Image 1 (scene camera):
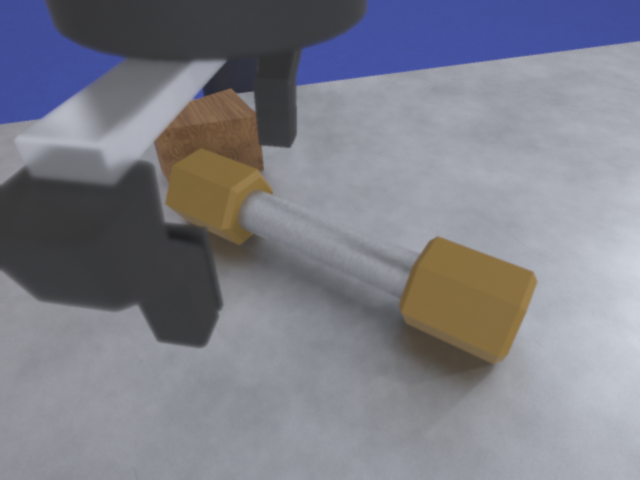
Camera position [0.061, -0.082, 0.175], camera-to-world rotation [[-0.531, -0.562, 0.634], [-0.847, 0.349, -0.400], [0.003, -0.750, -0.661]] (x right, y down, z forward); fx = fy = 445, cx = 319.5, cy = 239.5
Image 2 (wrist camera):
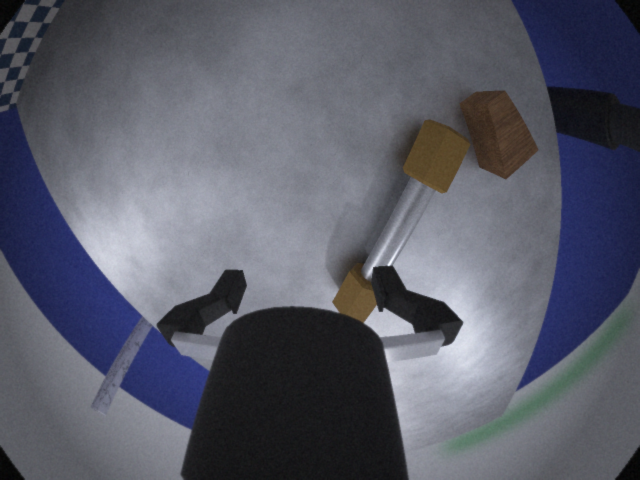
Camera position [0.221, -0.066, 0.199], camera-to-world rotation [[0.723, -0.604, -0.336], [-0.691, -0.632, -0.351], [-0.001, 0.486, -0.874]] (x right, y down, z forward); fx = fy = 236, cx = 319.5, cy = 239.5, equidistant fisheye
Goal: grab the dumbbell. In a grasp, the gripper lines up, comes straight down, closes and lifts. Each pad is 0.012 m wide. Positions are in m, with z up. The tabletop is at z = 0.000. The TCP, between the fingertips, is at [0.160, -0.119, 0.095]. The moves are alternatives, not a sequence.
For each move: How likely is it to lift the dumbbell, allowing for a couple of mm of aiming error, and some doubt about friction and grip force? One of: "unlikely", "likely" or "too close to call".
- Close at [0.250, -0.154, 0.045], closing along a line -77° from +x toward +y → unlikely
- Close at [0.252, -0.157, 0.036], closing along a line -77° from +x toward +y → unlikely
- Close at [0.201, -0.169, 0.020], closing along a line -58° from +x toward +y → too close to call
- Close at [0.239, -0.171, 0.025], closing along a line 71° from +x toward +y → unlikely
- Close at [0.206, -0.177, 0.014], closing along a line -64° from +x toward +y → likely
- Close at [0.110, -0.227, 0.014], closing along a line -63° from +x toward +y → unlikely
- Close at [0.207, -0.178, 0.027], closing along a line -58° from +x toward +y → unlikely
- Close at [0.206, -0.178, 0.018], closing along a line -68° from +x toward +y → likely
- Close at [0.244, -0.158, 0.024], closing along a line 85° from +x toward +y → unlikely
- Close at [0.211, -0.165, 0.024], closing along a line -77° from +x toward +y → unlikely
